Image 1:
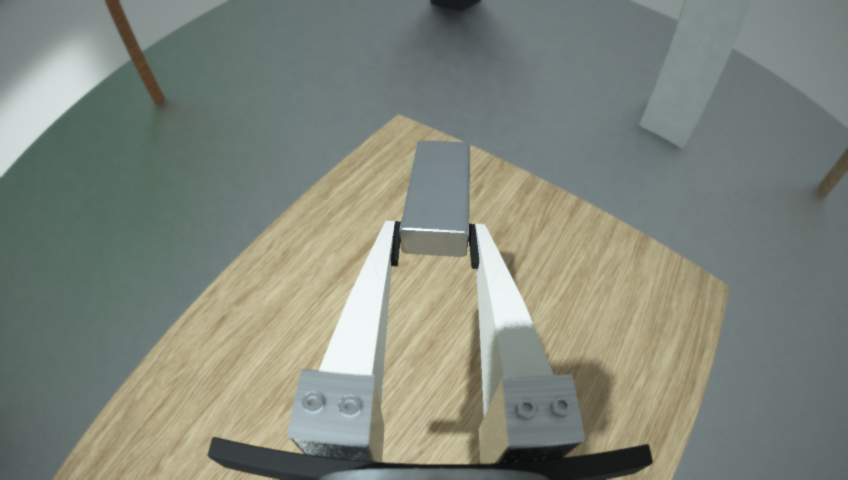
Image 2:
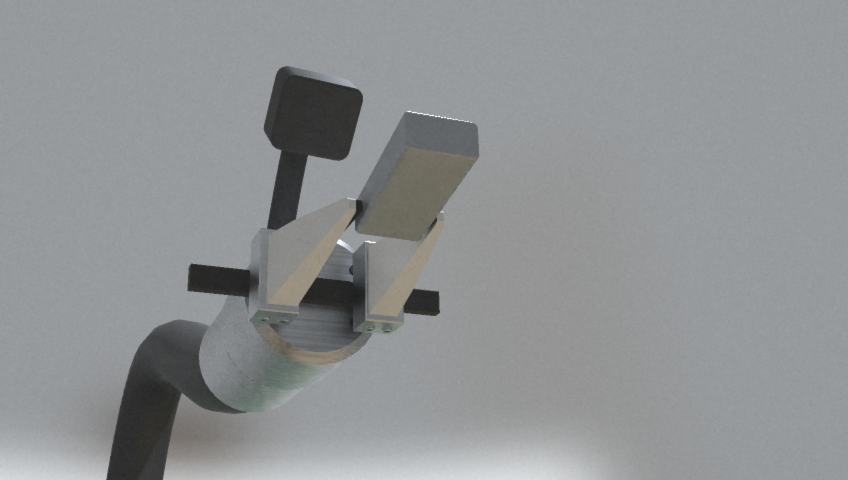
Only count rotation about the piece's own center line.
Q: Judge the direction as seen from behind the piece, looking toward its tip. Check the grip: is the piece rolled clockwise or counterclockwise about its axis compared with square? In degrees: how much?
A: 2° counterclockwise
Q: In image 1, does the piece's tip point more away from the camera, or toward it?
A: Away
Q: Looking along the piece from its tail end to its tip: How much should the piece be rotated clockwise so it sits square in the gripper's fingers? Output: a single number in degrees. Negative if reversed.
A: 2
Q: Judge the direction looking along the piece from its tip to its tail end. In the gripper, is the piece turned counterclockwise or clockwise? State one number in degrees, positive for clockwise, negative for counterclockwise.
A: 2
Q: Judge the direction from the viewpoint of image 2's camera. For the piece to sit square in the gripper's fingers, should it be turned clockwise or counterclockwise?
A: Counterclockwise
